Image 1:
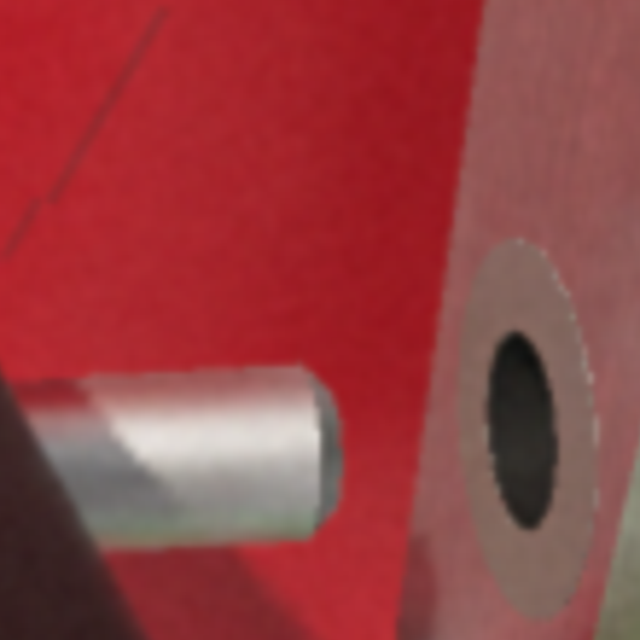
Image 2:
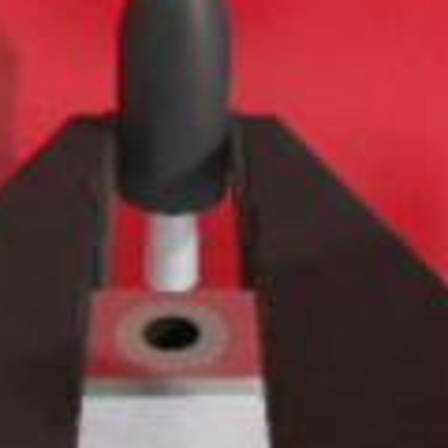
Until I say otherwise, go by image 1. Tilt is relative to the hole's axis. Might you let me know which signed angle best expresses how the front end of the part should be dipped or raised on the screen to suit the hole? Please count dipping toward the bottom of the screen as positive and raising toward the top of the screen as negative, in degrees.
-2°
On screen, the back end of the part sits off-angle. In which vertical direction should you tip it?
Down
